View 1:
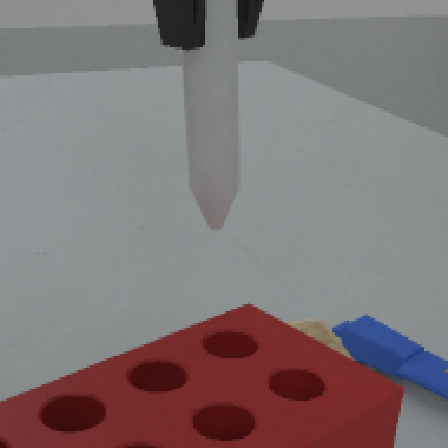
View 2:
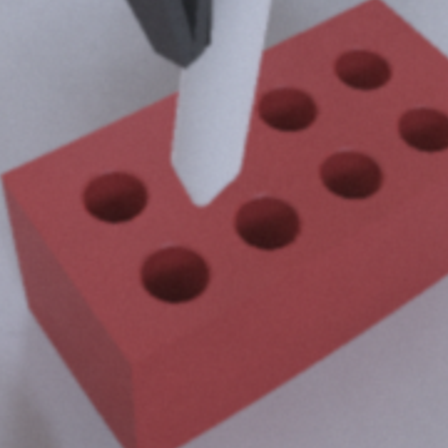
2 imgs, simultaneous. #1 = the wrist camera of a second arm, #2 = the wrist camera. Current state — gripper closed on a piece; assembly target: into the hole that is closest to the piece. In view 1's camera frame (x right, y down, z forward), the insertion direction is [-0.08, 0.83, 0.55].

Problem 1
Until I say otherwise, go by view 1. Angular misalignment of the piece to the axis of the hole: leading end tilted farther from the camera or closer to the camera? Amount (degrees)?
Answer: 3° farther
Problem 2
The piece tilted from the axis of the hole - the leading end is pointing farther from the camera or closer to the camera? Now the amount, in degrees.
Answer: 3° farther
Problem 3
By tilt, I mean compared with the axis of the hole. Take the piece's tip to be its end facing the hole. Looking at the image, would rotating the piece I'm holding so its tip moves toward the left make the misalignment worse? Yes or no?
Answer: No
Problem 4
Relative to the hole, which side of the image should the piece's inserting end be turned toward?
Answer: Left
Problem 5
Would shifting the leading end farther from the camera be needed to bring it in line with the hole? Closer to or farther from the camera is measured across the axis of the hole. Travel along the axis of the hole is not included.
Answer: No
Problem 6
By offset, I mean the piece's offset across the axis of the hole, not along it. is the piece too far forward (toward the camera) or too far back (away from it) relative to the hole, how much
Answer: too far back, 2.7 mm
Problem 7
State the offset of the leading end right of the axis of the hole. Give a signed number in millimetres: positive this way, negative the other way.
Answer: -4.8
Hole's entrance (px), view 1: [231, 343]
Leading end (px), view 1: [215, 227]
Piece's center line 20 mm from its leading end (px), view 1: [212, 144]
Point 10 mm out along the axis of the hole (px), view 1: [232, 308]
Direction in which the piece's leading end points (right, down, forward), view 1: [-0.02, 0.80, 0.60]
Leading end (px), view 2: [200, 199]
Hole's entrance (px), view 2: [175, 272]
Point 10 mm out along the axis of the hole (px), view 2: [175, 245]
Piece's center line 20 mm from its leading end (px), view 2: [212, 121]
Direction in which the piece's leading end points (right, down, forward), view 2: [-0.10, 0.78, 0.61]
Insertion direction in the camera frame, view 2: [-0.03, 0.76, 0.65]
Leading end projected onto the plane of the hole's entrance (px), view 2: [196, 287]
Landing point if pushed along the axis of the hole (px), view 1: [212, 337]
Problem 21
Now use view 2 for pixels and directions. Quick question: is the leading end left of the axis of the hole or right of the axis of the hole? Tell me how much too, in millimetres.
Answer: 4.4 mm right
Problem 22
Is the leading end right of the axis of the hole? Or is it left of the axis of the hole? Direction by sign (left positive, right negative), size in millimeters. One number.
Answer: -4.4
